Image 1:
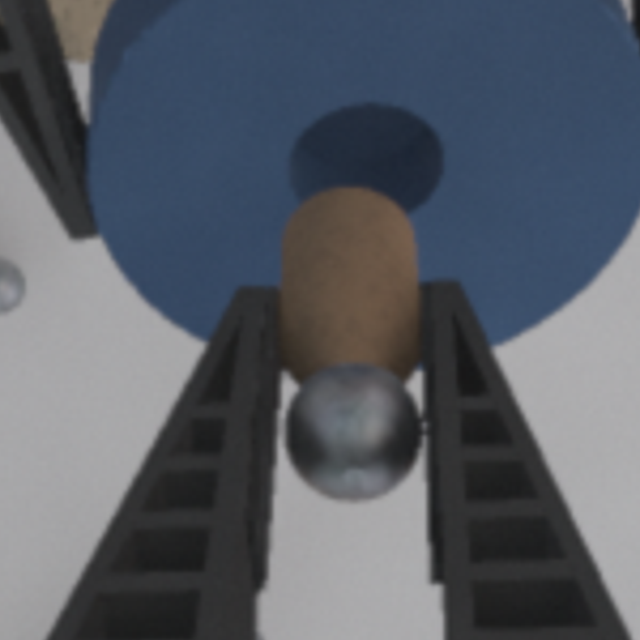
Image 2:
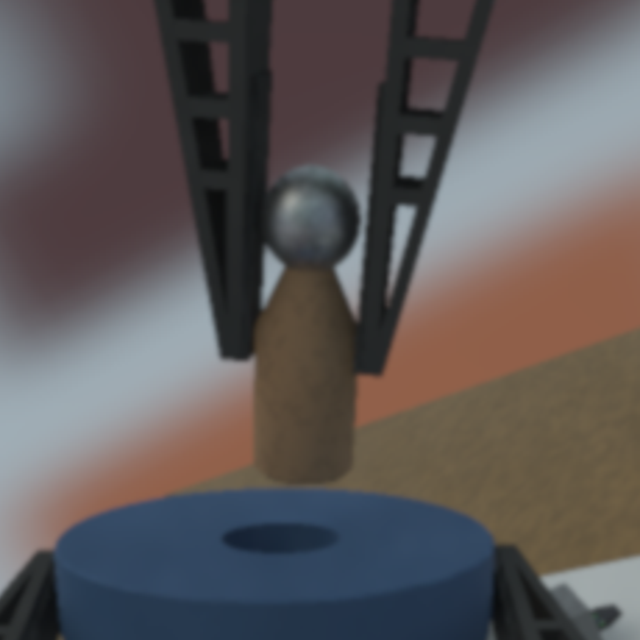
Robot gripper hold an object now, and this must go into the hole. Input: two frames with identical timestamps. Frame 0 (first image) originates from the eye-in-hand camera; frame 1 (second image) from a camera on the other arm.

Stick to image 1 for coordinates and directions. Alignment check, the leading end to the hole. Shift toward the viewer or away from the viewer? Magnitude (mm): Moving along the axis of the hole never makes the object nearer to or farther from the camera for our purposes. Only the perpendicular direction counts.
toward, 2.0 mm

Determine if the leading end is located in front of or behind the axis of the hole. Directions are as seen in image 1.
behind

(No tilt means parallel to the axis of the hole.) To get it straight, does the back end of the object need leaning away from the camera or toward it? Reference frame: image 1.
Away from the camera

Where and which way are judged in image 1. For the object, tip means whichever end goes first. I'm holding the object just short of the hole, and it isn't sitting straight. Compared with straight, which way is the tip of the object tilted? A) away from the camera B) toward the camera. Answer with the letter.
A
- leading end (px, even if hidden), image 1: [348, 244]
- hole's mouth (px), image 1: [366, 167]
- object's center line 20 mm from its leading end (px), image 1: [350, 333]
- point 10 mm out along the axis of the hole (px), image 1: [374, 218]
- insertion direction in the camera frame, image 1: [-0.12, -0.74, 0.66]
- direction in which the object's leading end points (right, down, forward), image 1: [-0.05, -0.60, 0.80]
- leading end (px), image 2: [303, 465]
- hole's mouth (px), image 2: [281, 537]
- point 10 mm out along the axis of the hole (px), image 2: [280, 479]
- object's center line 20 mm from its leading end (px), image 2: [306, 346]
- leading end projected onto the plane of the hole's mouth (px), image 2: [303, 534]
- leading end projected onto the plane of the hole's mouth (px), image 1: [340, 183]

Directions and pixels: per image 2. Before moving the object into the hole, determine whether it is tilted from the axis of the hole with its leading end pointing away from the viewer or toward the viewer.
away

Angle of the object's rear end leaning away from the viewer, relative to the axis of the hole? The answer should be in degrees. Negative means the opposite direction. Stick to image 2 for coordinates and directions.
-12
